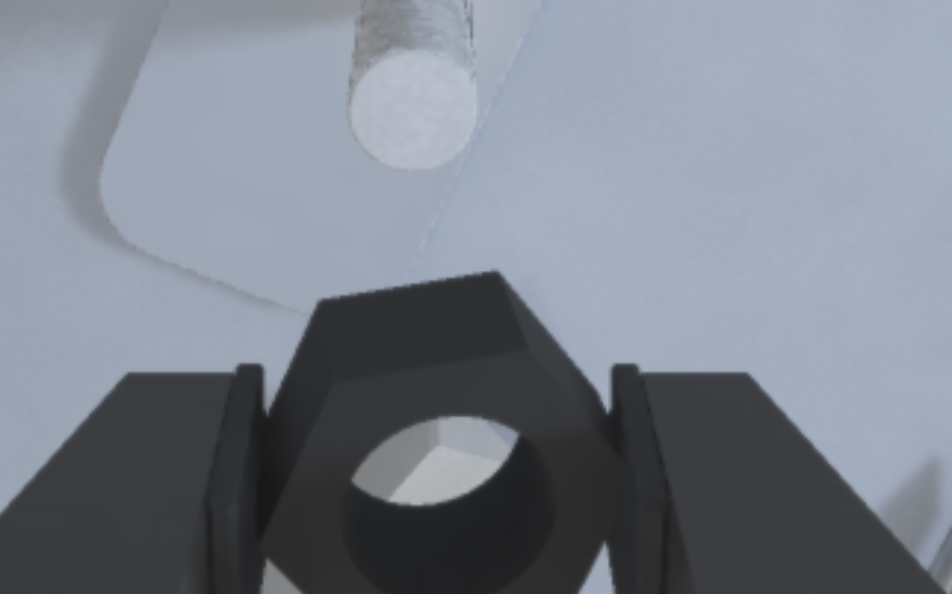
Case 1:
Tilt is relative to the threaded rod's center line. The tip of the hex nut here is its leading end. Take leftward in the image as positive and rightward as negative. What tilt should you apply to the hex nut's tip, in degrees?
-8°

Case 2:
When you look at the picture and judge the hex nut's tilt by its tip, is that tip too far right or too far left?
The tip is too far left.

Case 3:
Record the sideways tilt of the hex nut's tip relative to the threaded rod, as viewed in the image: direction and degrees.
Left, 8°

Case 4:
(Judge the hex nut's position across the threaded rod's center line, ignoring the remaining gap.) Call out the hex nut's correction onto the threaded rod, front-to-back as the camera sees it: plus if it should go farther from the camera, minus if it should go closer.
-3 mm

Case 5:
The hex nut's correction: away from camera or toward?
Toward the camera.

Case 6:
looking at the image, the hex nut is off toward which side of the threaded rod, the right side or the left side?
the right side
